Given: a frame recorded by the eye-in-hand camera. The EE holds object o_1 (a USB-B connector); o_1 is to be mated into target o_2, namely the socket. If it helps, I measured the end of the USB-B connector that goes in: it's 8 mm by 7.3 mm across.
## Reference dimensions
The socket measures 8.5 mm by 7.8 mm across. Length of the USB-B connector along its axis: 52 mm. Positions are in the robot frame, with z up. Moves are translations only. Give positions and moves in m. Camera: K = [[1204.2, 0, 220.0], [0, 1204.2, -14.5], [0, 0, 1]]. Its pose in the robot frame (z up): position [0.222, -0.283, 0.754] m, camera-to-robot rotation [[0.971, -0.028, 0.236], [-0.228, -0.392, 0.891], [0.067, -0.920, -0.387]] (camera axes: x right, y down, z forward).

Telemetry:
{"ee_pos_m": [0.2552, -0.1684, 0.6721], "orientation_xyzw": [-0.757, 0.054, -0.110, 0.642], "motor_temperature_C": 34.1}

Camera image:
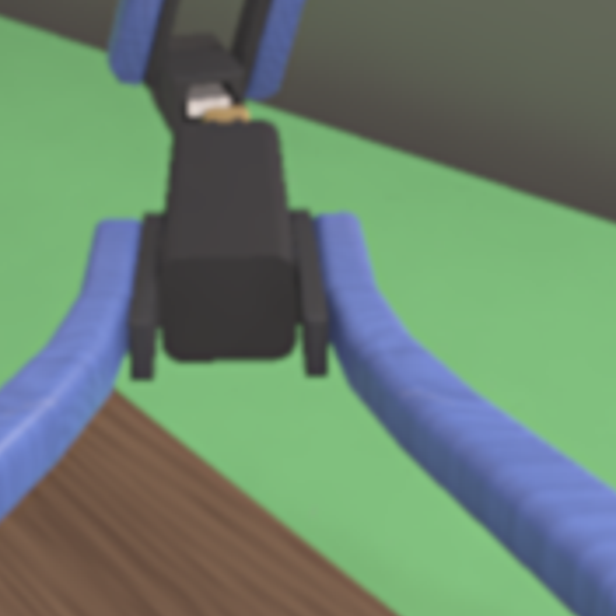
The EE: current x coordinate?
0.2552 m
